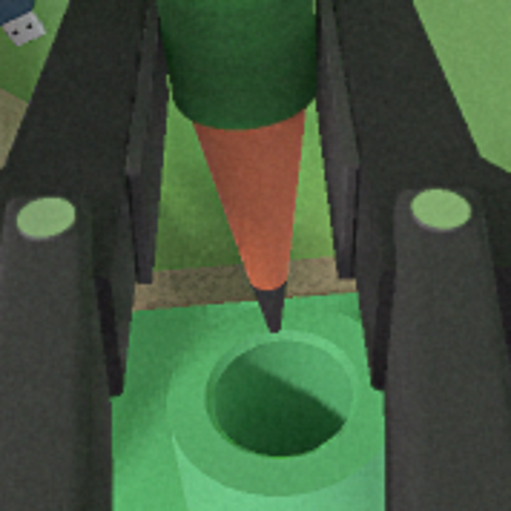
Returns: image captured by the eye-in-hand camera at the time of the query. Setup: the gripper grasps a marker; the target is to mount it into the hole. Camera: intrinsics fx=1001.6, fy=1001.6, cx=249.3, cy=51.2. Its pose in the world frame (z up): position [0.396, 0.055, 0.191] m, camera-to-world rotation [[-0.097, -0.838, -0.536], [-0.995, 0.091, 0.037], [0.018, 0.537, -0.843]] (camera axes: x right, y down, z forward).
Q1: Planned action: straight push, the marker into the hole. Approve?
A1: Yes. It's lined up and straight, so slide it straight in.
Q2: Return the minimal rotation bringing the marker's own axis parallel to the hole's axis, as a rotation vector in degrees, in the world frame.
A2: [0, 0, 0]
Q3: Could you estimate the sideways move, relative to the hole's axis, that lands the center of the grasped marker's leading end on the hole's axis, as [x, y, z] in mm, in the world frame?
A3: [0.0, 0.0, -0.8]
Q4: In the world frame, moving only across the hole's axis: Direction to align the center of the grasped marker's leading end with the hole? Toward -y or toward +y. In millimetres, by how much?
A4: 0.0 mm
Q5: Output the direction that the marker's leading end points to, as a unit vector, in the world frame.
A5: [-1.00, 0.00, 0.00]
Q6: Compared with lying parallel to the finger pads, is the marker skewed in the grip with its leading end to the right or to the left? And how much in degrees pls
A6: right, 5 degrees
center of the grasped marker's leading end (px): x=274, y=328
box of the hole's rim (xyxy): [213, 335, 352, 451]
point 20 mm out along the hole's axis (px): x=270, y=295
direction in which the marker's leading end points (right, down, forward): [0.10, 0.84, 0.53]
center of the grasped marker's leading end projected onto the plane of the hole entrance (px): x=282, y=394
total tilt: 0 degrees
